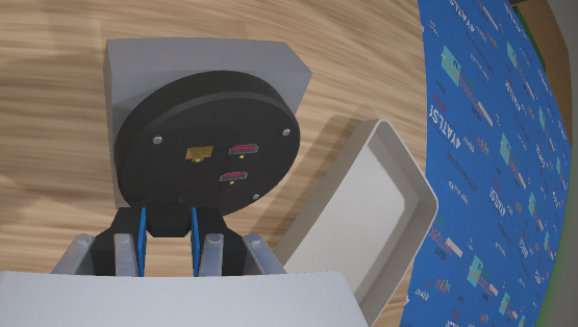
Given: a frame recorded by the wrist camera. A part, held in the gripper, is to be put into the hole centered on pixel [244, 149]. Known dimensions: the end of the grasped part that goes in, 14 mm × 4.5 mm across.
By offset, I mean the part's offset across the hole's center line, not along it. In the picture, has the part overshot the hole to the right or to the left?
It has overshot to the left.
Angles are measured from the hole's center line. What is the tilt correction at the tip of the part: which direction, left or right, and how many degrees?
Left, 4°
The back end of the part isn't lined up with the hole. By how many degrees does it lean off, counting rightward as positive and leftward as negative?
-4°
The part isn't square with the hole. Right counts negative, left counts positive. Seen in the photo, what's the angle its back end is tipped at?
4°
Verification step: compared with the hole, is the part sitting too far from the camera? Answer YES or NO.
YES
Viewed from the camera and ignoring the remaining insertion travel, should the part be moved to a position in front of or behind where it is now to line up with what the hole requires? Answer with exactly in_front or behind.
in_front
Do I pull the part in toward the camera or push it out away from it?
Pull it in toward the camera, 6.8 mm.
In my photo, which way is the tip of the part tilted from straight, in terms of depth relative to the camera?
Away from the camera
